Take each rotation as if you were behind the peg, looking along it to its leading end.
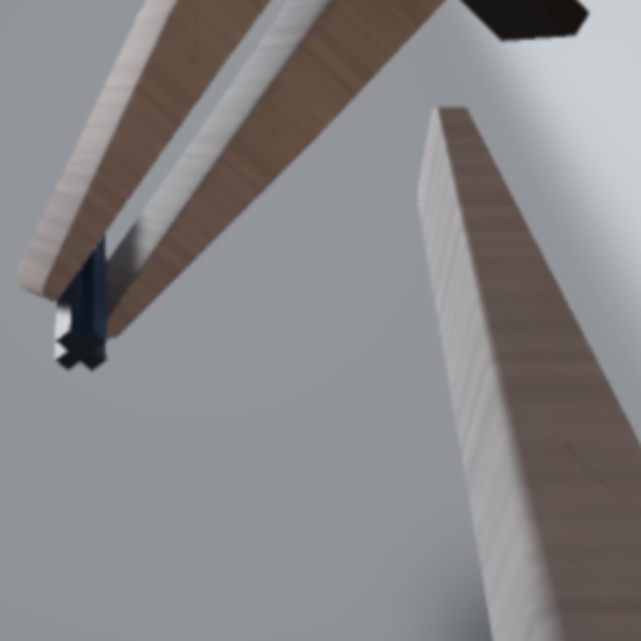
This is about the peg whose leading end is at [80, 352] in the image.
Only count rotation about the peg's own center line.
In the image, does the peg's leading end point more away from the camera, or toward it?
toward

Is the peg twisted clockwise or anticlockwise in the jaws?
anticlockwise
